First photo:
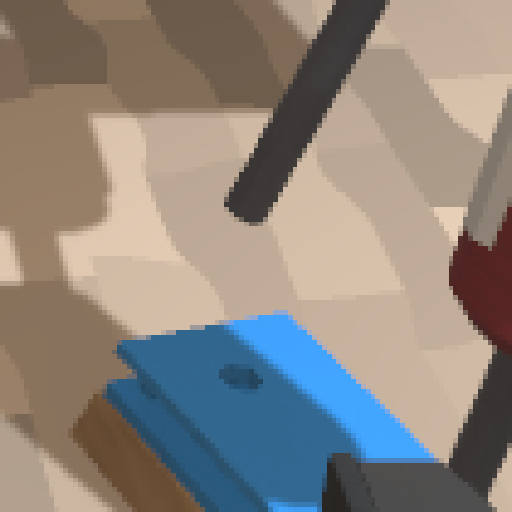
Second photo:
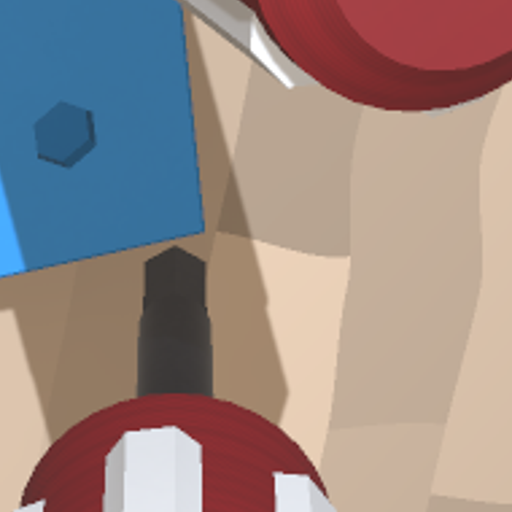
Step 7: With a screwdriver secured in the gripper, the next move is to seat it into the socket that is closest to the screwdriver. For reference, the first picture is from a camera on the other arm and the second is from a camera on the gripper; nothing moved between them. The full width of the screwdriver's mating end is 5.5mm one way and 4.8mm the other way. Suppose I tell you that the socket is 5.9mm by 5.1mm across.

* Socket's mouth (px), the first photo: [241, 378]
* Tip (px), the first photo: [242, 215]
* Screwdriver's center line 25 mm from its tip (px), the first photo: [344, 32]
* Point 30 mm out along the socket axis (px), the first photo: [308, 167]
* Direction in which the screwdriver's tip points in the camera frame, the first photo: [-0.42, 0.80, 0.42]
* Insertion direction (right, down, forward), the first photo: [-0.15, 0.78, 0.61]
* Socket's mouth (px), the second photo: [65, 135]
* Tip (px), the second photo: [175, 276]
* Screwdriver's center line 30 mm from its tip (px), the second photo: [175, 449]
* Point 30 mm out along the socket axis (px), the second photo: [181, 253]
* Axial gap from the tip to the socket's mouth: 20.1 mm
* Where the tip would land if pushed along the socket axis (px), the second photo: [98, 196]
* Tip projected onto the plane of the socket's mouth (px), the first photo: [200, 353]

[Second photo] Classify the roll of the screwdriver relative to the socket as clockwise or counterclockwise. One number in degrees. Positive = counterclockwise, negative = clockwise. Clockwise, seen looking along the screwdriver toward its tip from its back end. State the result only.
-6

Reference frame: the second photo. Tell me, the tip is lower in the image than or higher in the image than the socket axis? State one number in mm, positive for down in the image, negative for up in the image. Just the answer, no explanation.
5.6

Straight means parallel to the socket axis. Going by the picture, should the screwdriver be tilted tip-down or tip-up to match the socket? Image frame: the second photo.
tip-down

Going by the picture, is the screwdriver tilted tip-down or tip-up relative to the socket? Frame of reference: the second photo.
tip-up

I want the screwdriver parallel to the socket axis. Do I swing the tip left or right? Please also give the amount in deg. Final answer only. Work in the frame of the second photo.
Left, 19 degrees

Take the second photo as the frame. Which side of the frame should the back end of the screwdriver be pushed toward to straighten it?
Right

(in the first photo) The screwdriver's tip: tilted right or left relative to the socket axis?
Left

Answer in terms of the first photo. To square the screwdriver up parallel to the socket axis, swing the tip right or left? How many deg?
Right, 13 degrees
